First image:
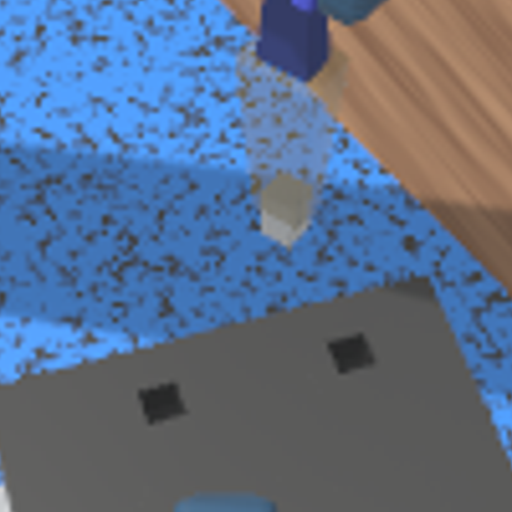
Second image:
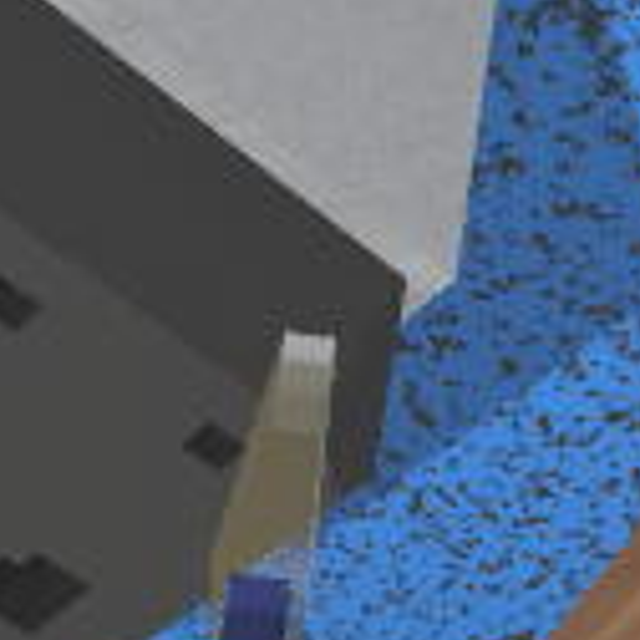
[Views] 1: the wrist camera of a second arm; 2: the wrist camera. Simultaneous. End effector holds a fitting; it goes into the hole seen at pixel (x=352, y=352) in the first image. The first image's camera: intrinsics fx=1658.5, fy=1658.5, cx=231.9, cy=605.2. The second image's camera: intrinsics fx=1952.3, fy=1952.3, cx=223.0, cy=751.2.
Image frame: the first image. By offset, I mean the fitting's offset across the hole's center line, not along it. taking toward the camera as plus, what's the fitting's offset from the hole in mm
-15.7 mm
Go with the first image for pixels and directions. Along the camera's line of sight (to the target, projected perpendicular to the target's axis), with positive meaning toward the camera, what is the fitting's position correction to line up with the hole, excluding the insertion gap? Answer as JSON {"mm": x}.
{"mm": 15.7}
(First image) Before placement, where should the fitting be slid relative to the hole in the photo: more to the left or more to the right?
It should be slid more to the right.
